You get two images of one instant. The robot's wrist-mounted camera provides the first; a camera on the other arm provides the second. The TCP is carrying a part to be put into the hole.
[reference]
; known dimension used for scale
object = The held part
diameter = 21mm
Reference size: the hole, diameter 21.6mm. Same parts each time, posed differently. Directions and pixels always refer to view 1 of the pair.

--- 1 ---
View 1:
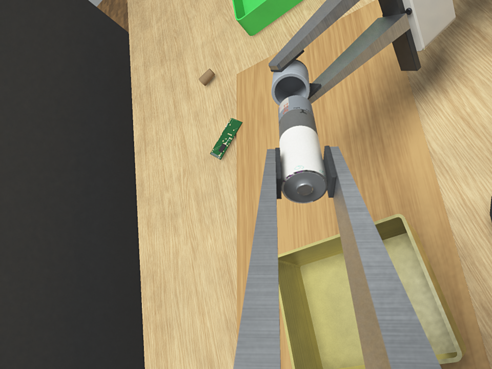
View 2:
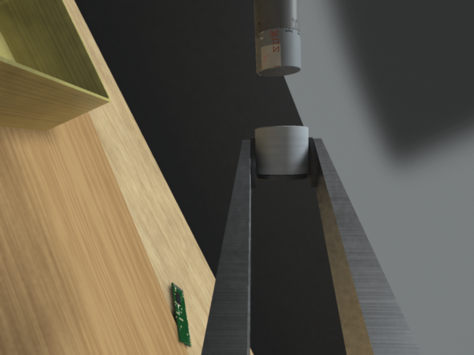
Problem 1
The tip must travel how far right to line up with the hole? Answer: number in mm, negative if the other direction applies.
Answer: -3.1
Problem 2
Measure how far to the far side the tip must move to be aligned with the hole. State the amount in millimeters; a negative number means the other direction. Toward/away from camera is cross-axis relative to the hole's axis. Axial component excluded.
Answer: 0.1

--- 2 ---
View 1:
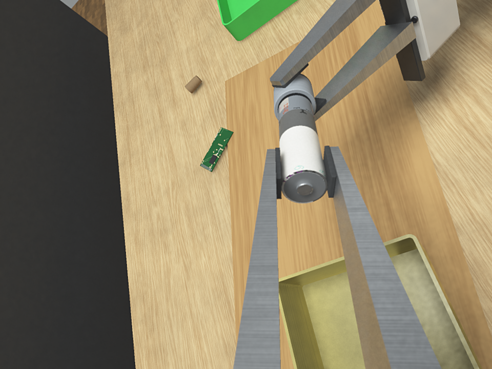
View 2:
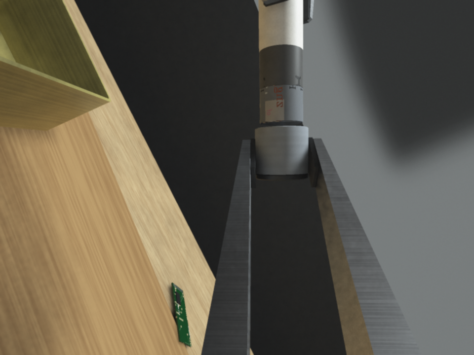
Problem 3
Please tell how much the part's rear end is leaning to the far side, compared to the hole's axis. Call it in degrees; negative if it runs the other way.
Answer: 0
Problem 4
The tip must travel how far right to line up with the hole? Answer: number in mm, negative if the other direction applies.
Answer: 0.0
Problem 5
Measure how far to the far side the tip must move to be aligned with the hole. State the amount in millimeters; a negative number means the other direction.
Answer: 0.0

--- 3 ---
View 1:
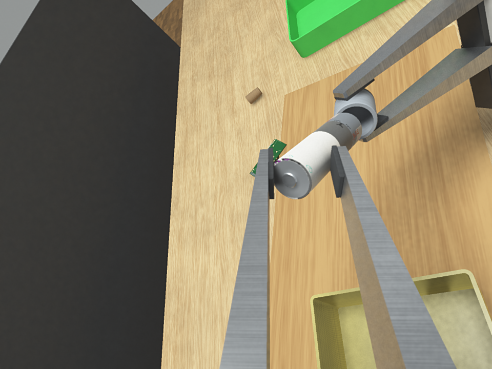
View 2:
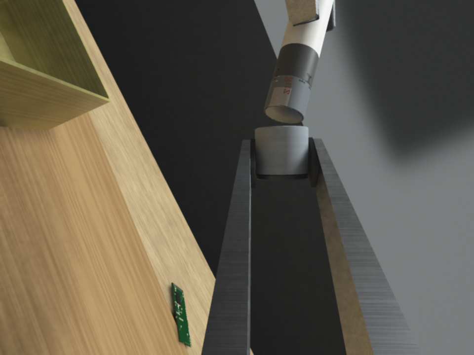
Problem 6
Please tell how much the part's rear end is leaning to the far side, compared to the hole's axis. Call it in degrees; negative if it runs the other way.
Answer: -10
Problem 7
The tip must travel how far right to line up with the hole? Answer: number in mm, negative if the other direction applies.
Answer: 5.9
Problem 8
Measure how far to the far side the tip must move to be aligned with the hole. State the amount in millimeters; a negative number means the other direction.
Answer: -0.5

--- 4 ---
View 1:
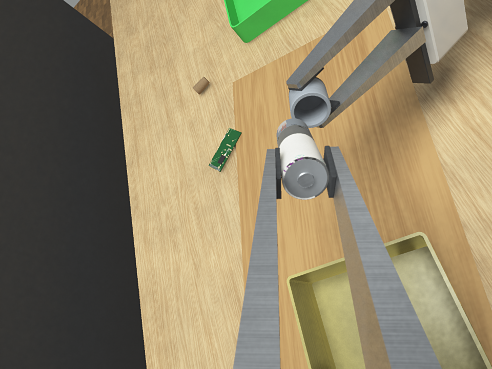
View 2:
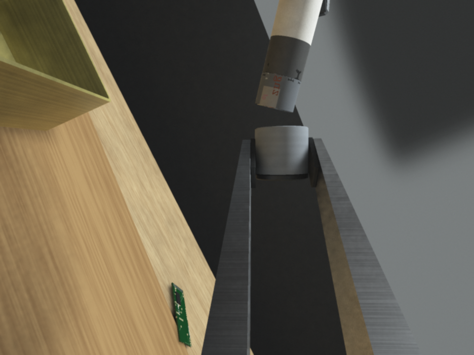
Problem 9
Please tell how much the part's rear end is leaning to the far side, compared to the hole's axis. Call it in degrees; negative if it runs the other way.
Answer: -17
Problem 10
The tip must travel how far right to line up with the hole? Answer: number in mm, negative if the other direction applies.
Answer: 13.3
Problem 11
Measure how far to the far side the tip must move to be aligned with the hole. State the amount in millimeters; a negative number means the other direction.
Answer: -7.4

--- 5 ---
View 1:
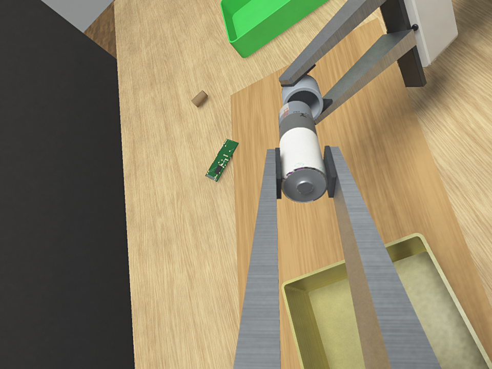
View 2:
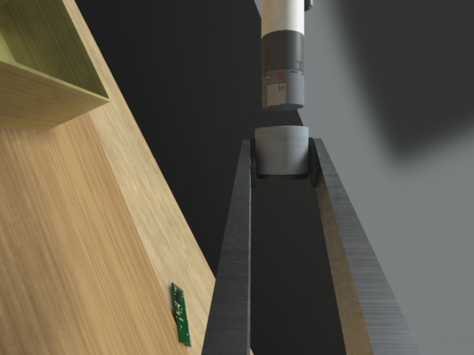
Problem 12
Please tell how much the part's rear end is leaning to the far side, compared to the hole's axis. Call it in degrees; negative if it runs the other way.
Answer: 0
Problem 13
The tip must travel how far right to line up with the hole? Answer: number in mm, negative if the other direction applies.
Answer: 5.8
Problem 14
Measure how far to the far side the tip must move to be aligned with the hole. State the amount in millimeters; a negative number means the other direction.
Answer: -0.4

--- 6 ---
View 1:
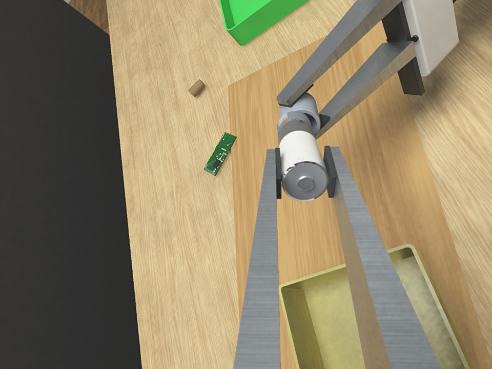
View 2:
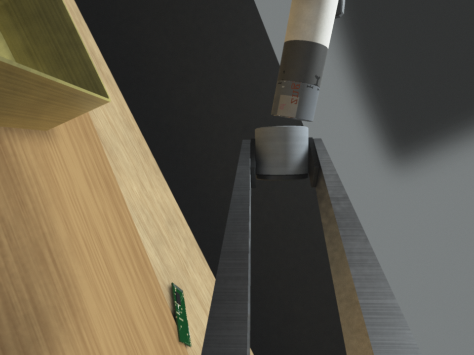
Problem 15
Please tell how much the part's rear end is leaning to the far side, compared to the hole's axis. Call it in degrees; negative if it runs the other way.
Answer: -12
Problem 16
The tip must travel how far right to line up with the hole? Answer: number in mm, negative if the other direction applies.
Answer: 4.2
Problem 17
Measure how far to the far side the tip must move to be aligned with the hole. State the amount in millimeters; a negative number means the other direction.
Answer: 4.2
